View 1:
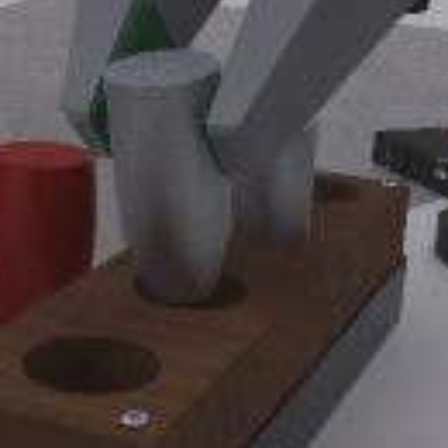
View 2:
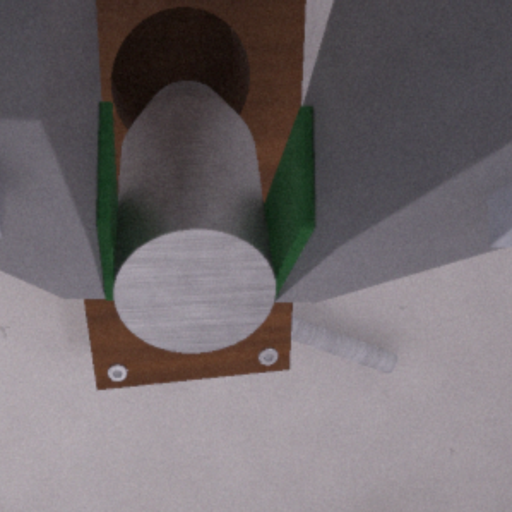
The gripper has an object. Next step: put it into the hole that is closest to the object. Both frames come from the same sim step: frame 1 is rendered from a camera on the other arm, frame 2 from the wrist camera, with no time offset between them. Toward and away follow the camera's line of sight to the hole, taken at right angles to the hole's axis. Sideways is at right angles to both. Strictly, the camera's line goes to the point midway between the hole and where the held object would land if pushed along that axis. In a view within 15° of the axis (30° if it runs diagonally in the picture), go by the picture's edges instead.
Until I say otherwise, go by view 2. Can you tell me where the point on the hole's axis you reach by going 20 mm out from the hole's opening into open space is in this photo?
(193, 121)
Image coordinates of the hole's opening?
(180, 83)
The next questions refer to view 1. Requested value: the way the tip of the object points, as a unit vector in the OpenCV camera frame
[0.06, 0.94, 0.34]
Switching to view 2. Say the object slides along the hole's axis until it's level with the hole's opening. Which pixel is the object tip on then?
(184, 114)
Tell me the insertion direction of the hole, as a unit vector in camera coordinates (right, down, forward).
[-0.08, -0.63, 0.77]
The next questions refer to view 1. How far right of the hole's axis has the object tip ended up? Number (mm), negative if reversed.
-2
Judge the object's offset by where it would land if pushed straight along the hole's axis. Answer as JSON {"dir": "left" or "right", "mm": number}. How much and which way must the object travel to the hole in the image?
{"dir": "right", "mm": 2}
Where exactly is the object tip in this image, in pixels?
(182, 286)
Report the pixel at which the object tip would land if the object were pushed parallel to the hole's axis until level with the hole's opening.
(182, 295)
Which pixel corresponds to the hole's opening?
(190, 287)
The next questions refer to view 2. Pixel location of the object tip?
(185, 118)
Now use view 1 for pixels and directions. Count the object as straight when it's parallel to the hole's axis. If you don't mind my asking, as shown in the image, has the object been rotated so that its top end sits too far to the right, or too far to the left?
Its top end sits 9° too far to the left.
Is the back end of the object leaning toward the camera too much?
Yes
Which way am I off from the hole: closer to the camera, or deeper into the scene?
Closer to the camera.
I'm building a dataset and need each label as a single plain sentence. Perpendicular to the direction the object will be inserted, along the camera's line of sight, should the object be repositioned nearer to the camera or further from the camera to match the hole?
It should be repositioned further from the camera.
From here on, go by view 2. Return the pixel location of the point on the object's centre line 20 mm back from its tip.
(188, 179)
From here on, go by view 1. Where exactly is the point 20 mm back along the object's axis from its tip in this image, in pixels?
(174, 202)
